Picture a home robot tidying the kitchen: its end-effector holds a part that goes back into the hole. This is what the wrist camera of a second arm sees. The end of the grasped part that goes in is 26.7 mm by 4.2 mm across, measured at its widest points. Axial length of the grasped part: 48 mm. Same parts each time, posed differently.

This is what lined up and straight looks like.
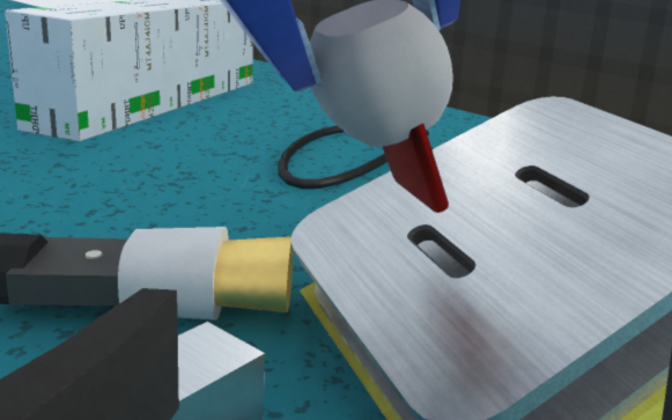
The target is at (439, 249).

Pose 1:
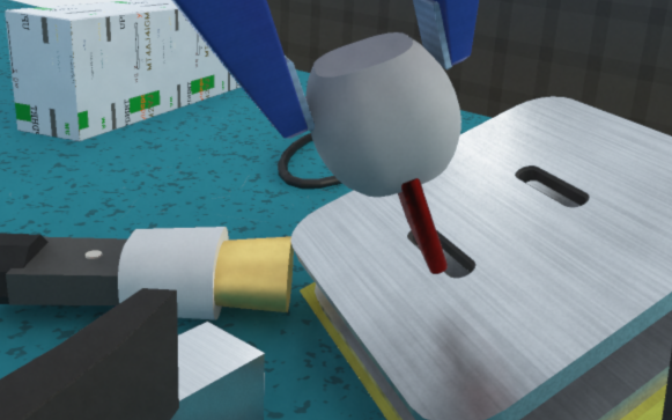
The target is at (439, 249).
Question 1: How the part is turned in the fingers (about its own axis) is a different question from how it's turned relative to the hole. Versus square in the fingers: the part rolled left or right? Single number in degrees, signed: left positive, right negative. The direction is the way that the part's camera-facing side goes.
14
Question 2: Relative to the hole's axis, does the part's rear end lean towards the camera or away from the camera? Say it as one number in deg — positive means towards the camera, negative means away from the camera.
-2
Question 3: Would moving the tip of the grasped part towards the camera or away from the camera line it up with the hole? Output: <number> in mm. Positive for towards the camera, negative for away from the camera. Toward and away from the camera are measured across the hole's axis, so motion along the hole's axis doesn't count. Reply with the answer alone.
-19.8
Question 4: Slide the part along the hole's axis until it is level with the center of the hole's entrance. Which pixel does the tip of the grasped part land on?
(445, 297)

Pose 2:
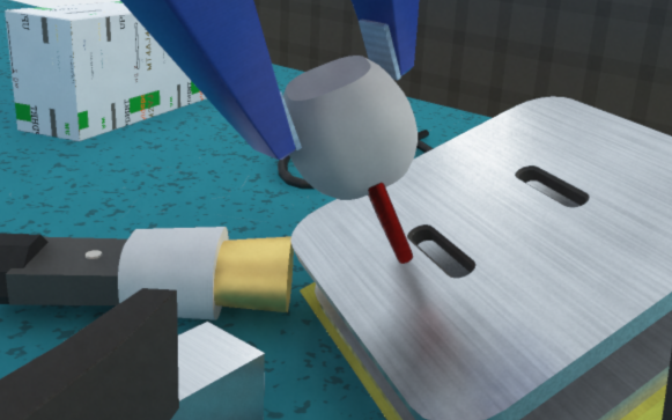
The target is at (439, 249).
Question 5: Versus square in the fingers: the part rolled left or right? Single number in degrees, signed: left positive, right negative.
30
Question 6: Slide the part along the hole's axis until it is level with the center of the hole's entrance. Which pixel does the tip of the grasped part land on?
(403, 259)

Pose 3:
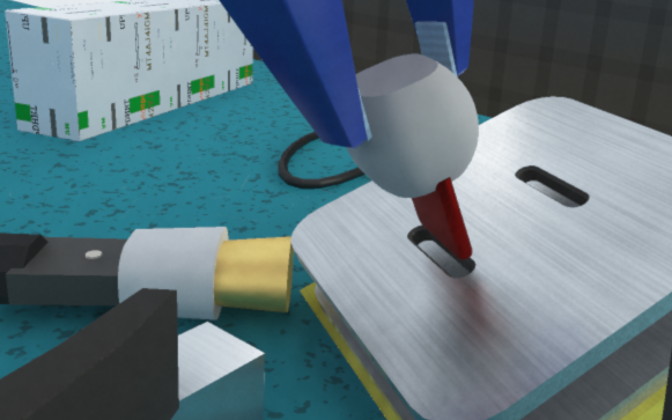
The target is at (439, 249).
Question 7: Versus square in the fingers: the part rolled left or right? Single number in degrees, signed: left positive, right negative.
25
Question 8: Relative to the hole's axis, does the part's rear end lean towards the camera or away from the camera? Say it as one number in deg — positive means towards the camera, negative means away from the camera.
0
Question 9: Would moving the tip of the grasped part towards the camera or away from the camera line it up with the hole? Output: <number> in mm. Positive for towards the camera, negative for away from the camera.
-1.6
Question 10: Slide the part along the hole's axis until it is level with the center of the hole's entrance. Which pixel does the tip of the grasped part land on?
(449, 249)

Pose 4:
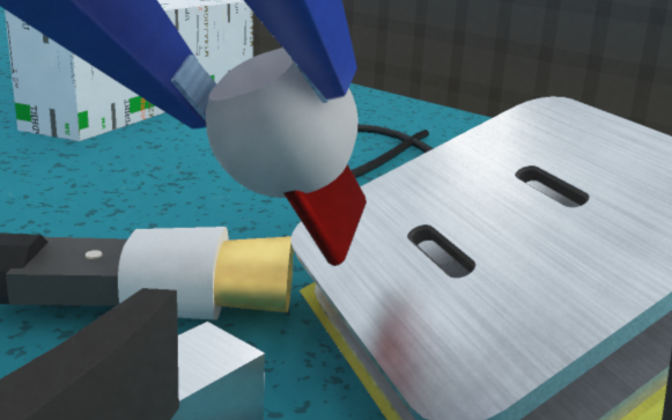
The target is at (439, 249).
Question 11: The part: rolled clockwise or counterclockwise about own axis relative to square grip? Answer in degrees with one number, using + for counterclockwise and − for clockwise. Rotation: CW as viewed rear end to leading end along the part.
6
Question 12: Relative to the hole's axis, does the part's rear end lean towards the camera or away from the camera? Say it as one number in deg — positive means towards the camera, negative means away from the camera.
2
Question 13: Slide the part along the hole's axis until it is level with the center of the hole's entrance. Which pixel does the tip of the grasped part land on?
(368, 276)

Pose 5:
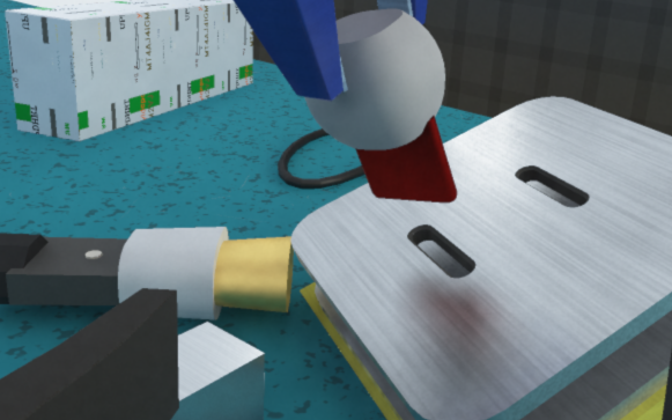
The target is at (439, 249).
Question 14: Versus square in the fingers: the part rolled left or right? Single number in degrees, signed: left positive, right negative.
0
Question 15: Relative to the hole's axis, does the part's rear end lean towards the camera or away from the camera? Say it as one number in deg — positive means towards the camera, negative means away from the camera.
0
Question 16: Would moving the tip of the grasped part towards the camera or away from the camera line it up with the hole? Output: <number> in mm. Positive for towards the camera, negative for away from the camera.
4.3
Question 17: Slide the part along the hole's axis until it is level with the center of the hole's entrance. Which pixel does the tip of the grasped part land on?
(430, 243)

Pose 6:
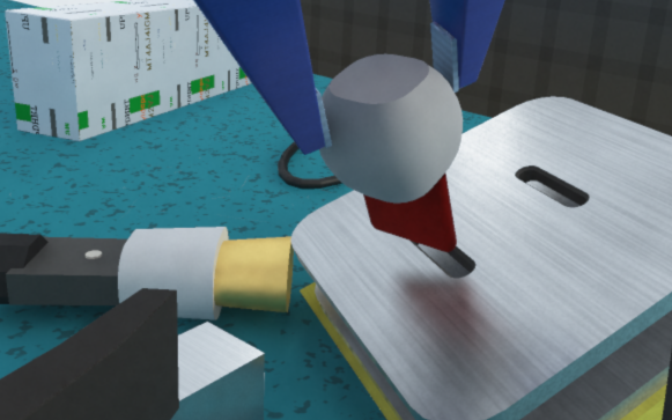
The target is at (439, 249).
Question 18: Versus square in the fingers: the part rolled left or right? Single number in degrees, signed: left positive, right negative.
-27
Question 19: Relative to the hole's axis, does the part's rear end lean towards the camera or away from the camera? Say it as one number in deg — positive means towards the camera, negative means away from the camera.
9
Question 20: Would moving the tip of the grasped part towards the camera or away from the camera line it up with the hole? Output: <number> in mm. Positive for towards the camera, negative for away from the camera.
-0.8
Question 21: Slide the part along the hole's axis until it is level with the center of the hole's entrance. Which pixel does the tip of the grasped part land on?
(421, 258)

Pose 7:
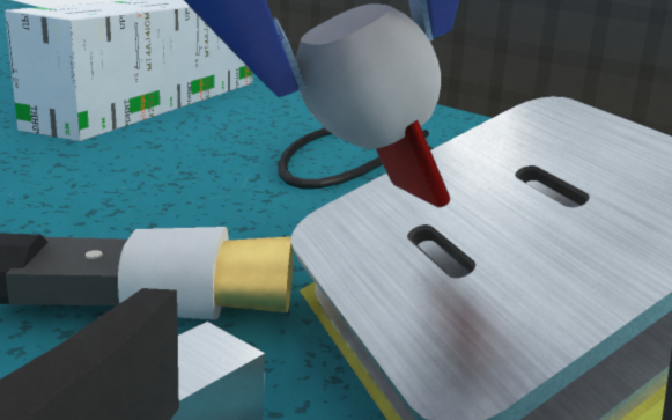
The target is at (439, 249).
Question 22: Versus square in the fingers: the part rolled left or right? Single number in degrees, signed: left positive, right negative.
-14
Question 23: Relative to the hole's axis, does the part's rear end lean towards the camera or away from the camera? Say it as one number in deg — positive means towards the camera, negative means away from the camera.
-1
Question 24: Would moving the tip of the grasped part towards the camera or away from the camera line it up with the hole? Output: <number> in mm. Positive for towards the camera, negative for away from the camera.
2.5
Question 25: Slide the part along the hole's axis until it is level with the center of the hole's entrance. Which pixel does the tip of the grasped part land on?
(438, 244)
